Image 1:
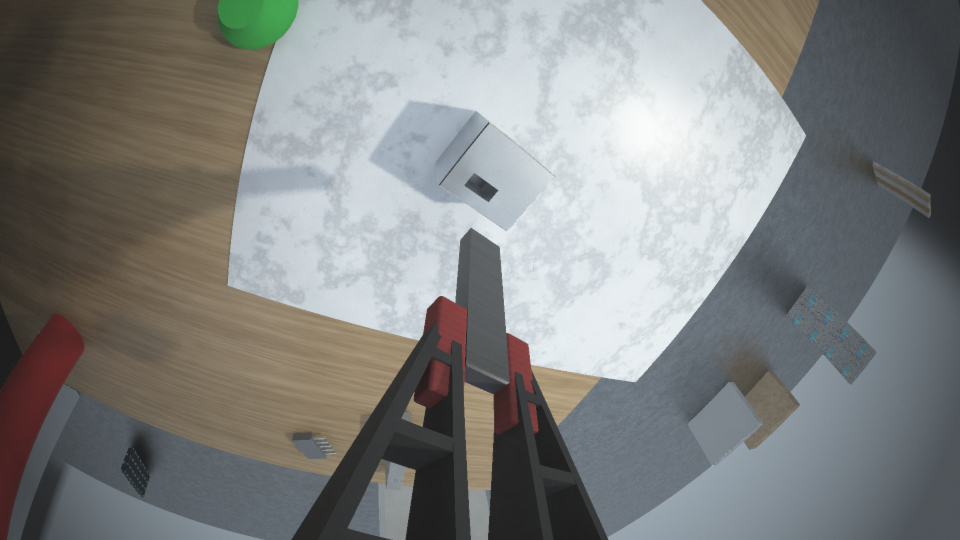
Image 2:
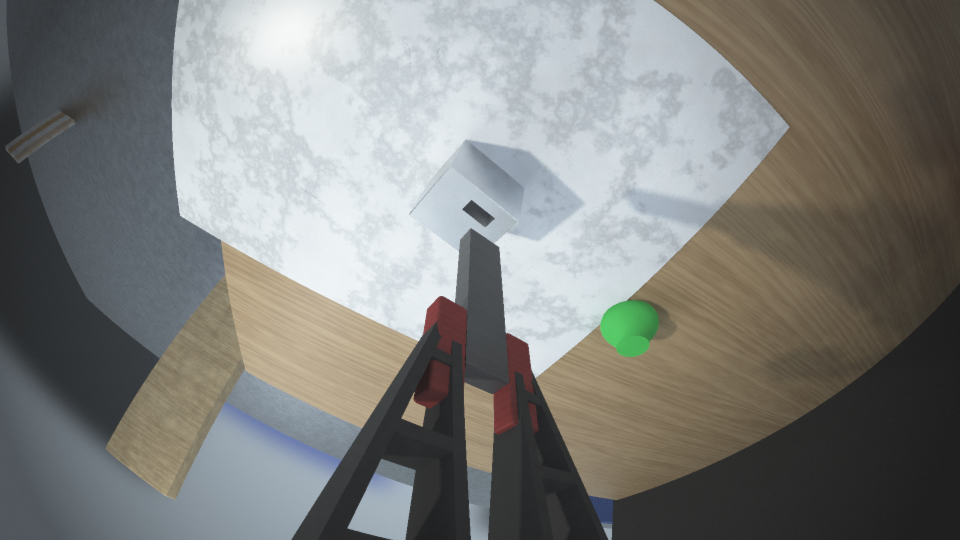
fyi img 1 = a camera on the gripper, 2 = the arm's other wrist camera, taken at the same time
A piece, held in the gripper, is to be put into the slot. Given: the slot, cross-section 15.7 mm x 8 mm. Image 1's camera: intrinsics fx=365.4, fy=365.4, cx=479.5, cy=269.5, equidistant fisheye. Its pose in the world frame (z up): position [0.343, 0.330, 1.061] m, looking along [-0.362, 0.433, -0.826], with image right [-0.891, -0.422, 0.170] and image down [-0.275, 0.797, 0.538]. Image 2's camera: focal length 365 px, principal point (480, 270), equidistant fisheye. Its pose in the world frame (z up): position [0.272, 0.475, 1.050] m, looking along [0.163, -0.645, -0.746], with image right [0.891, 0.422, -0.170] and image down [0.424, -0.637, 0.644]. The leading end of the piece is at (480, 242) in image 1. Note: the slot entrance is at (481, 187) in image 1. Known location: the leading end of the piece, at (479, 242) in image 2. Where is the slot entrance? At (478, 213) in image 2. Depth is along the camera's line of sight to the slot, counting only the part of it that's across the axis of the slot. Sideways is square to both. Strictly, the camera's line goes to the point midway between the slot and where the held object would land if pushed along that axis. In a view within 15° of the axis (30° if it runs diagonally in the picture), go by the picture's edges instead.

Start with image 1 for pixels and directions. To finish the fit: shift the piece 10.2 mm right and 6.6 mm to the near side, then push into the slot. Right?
Not yet. Swing the piece's tail end 10° right, pivoting on its tip. Then make that move, and guide it straight in.
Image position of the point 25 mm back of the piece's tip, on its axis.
(480, 280)
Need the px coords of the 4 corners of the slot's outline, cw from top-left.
(474, 172), (498, 190), (488, 202), (464, 185)
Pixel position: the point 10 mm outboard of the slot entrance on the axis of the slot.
(485, 195)
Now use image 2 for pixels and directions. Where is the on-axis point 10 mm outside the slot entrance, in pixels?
(475, 224)
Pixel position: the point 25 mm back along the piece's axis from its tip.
(479, 280)
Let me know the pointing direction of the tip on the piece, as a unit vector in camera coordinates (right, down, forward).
[0.00, -0.60, 0.80]
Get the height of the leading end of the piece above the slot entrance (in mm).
37.4
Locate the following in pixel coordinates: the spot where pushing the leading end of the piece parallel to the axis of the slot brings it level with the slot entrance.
(492, 198)
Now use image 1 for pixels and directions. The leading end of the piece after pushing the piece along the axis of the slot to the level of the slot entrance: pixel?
(467, 207)
